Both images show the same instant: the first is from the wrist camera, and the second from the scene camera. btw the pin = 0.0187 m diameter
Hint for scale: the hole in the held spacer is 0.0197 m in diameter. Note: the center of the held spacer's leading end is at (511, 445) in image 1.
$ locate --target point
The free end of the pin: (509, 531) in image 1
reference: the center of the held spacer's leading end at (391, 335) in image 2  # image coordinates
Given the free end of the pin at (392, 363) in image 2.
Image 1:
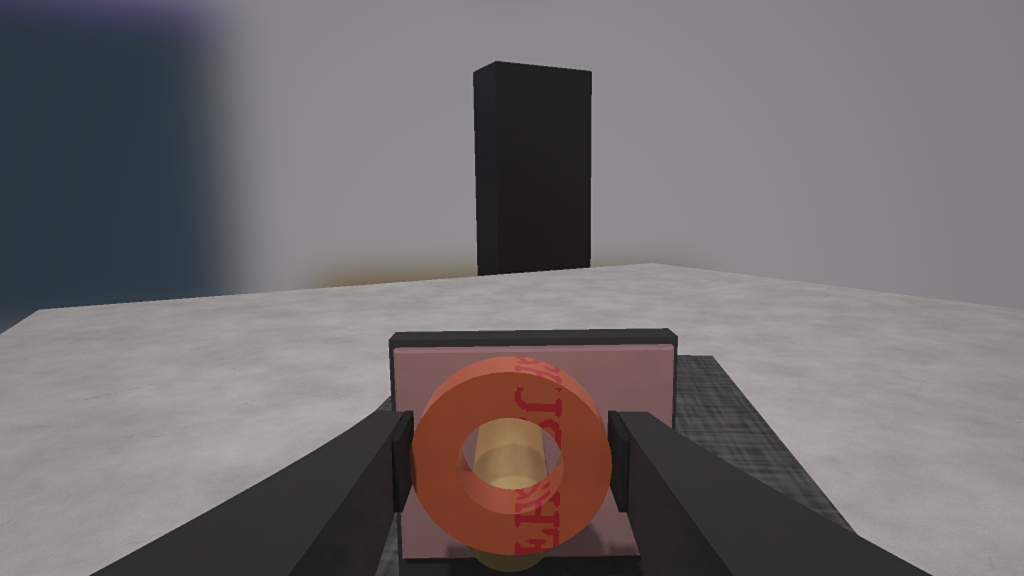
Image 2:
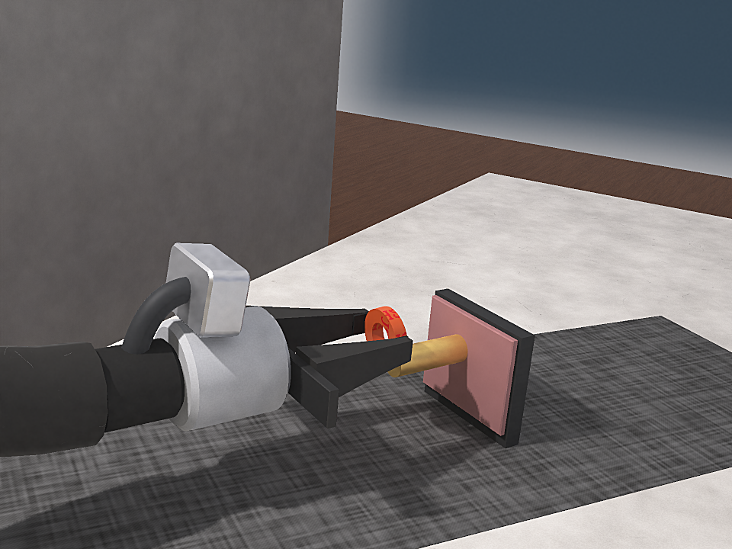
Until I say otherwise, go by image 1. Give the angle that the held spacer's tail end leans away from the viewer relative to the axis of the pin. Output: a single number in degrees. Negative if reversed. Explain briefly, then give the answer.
If it were straight, the held spacer would be seen about 23° from end-on
It's seen about 28° from end-on
Its tail end leans 28 - 23 = 5° away from the viewer, so its leading end points toward the viewer
=> 5

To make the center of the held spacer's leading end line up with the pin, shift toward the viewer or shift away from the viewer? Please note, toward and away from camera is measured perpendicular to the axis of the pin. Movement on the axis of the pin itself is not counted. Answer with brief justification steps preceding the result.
Image 1: leading end at (511, 445), pin at (509, 531)
Image 2: leading end at (391, 335), pin at (392, 363)
Let g be the gap along the axis, d the offset away from image 1's camera, and s the offset to the right in image 1
s ≈ 0.4 mm
In image 1 it looks -15.8 mm out along the axis: 0.51 g + 0.86 d = -15.8
In image 2 it looks -3.4 mm out along the axis: 0.83 g + 0.29 d - 0.47 s = -3.4
Solving: g = 3.2 mm, d = -20.3 mm
=> away

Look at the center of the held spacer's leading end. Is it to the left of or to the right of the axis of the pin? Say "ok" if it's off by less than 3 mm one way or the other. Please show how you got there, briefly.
Leading end at (511, 445), pin at (509, 531)
Gap along the axis ≈ 3.3 mm
Pushed straight on, it lands at (511, 438)
Its miss has a component of 2.0 px to the right
Scale that way ≈ 4.85 px/mm
Offset = 2.0 / 4.85 = 0.4 mm
=> ok
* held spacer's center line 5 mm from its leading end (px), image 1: (510, 457)
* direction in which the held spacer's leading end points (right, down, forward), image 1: [0.03, -0.23, 0.97]
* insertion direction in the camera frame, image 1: [0.00, -0.15, 0.99]
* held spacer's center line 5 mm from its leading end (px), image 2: (384, 336)
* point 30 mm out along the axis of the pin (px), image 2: (352, 372)
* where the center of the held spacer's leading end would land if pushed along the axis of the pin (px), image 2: (395, 334)

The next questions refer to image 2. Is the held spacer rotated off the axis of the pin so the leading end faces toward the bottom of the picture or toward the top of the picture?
up

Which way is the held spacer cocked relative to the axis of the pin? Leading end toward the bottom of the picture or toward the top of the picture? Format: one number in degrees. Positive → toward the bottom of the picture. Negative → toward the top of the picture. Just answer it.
-3

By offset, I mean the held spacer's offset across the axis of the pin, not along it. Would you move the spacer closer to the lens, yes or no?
No
